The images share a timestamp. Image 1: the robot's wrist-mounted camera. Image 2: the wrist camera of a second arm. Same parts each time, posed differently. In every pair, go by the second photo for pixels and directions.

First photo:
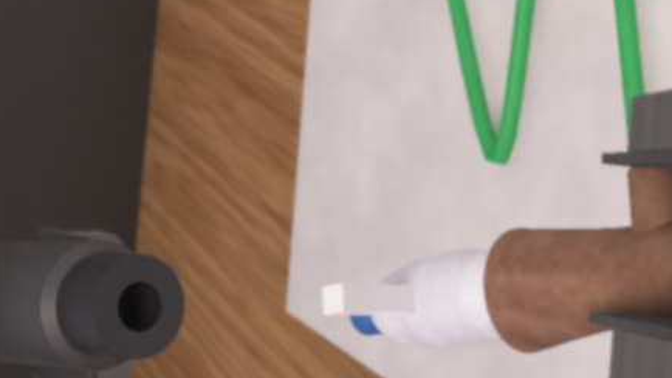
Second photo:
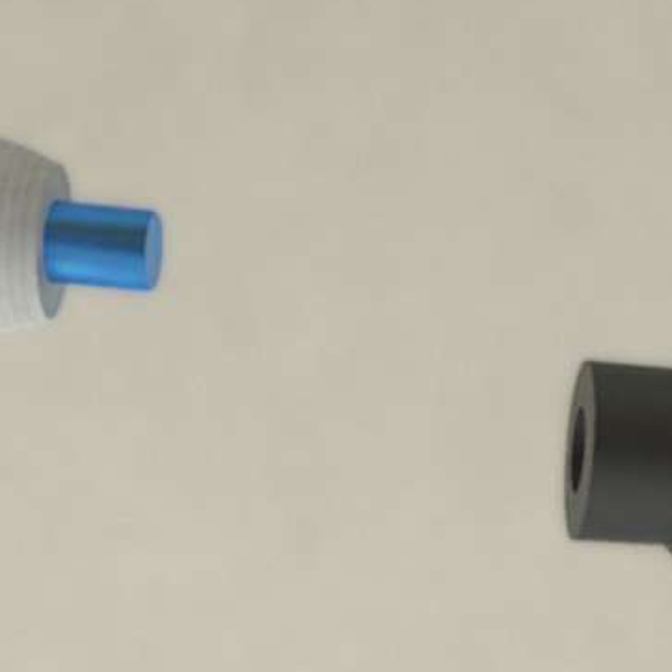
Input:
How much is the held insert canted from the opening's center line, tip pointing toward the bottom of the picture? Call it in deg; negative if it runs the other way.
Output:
0
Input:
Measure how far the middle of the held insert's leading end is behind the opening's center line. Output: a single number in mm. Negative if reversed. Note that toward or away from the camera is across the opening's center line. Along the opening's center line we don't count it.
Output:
-0.2
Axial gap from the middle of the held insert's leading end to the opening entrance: 25.1 mm

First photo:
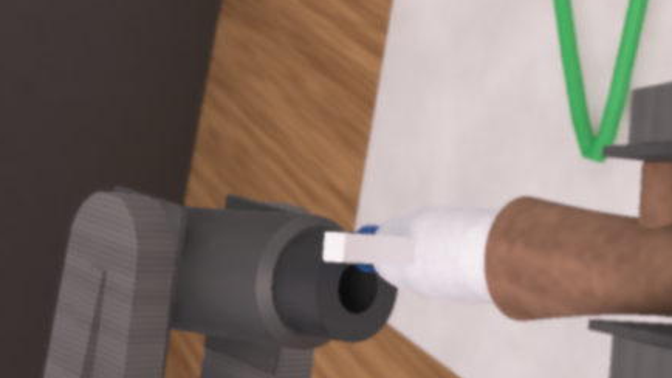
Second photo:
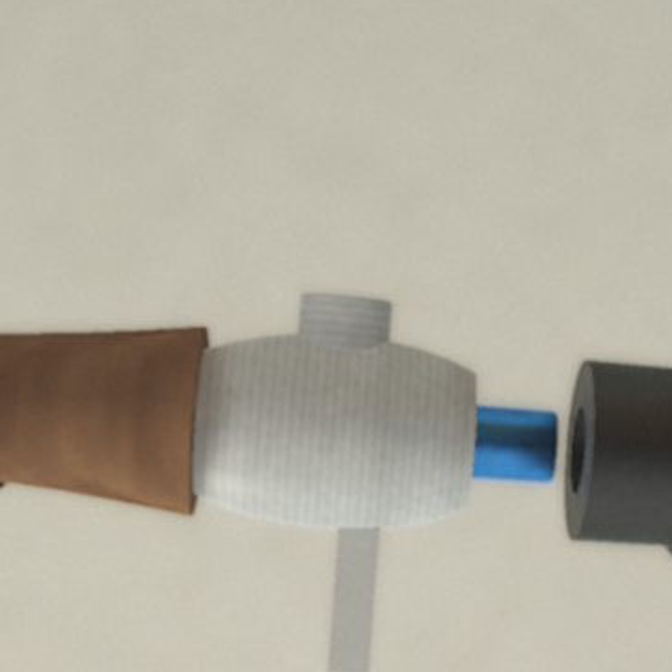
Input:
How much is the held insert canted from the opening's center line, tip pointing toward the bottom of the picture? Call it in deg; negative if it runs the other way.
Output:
0
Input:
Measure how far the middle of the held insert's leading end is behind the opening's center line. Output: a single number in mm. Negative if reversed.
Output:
4.2
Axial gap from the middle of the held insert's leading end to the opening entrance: 0.9 mm

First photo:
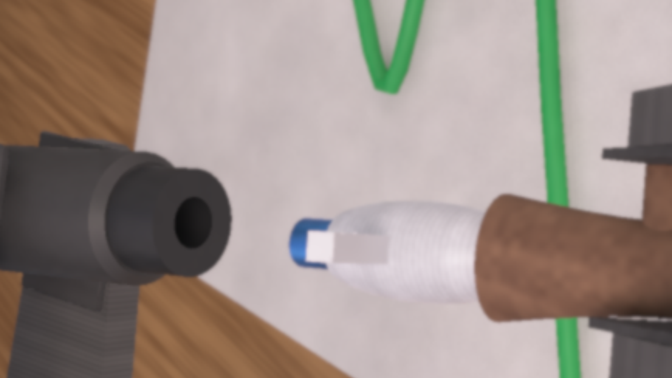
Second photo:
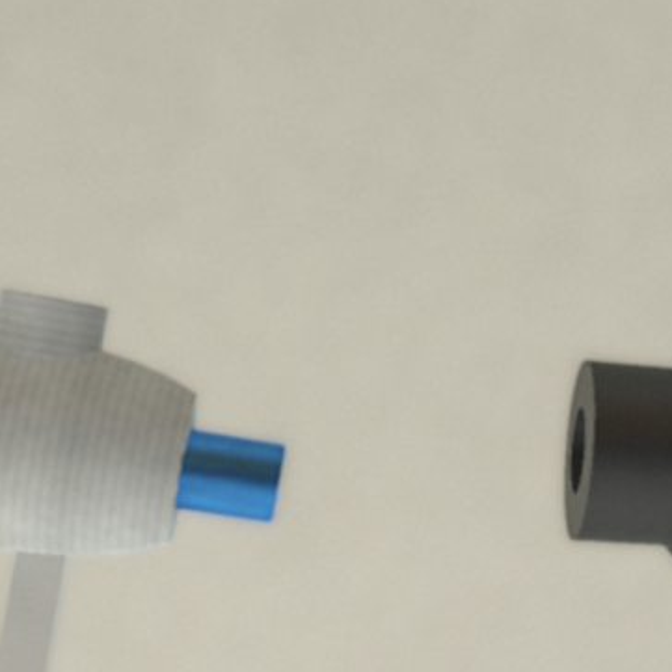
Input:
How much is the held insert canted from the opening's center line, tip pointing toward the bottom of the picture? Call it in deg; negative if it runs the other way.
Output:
6
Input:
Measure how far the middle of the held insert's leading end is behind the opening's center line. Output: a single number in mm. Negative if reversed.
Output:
-0.7
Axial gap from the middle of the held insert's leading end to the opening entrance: 17.4 mm

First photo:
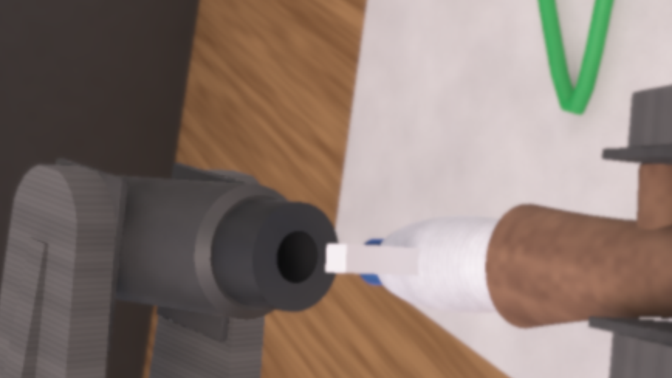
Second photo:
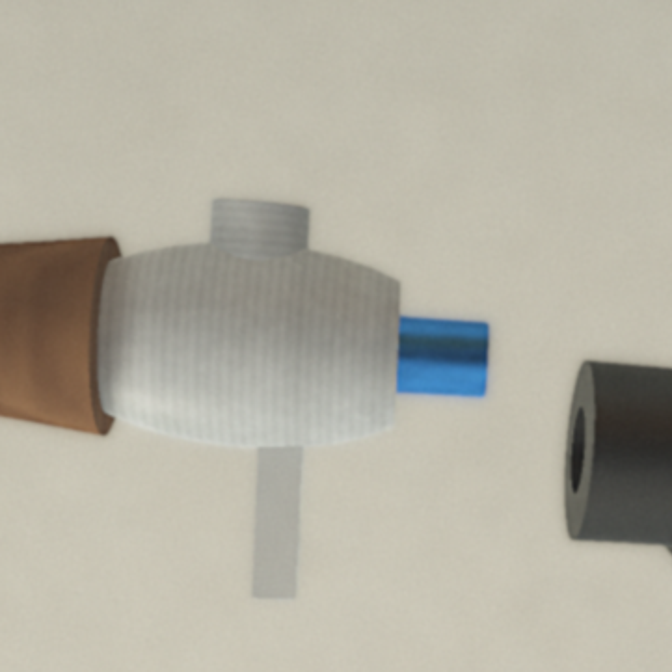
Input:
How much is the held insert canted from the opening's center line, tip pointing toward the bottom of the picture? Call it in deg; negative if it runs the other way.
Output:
-1
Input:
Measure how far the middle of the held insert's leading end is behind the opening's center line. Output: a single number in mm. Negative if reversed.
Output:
0.0
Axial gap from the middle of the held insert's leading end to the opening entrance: 5.9 mm

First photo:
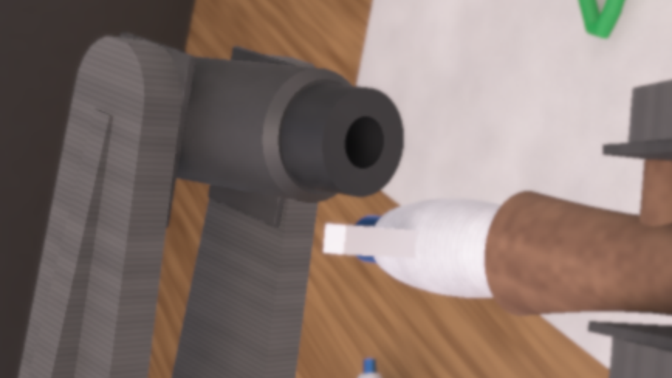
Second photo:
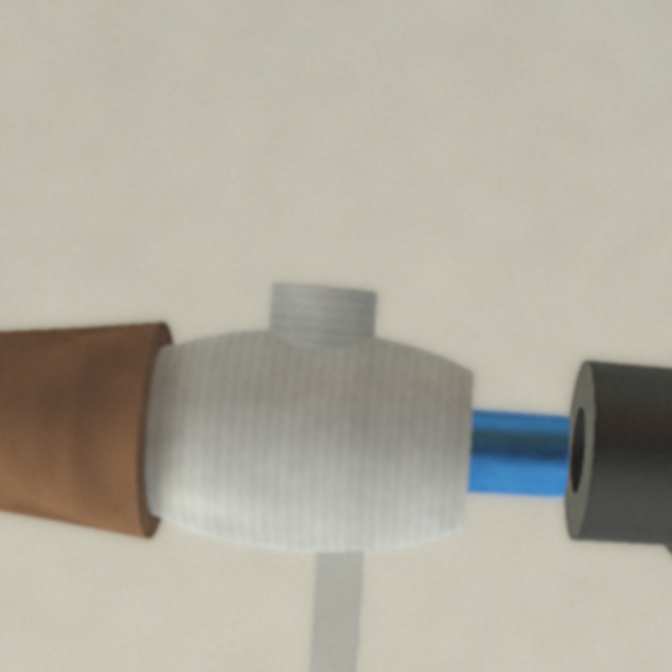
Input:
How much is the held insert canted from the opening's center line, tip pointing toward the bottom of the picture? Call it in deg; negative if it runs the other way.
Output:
0
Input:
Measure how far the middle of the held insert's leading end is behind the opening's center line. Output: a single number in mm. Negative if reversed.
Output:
-9.7
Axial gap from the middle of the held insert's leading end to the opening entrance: 2.1 mm
